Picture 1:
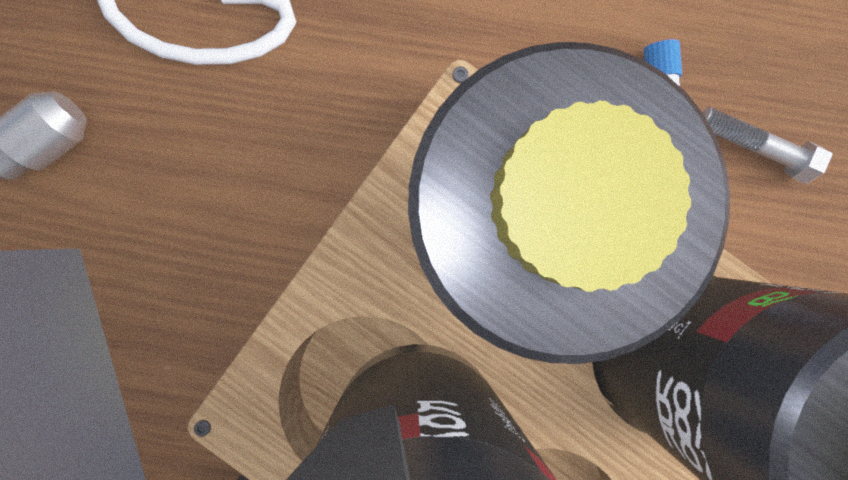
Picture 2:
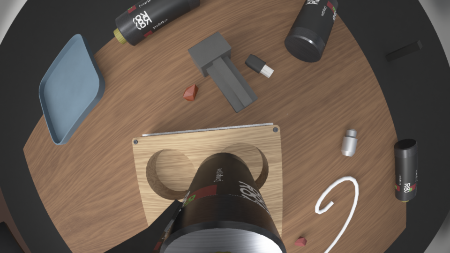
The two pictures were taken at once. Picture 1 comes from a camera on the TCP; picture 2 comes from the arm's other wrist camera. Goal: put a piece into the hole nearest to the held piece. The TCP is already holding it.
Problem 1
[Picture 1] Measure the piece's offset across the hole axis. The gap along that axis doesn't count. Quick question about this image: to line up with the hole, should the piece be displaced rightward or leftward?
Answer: It should be displaced leftward.
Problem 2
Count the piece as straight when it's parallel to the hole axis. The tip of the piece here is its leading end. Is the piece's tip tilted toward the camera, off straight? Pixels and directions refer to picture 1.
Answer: No.
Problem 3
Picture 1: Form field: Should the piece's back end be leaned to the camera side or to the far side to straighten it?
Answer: The back end should be leaned 3° to the far side.
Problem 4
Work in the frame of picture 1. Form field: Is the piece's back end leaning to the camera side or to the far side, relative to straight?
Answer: The back end leans 3° to the camera side.
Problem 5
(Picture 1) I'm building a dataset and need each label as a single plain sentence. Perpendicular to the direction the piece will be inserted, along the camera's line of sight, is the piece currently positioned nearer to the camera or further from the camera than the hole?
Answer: It is positioned further from the camera.
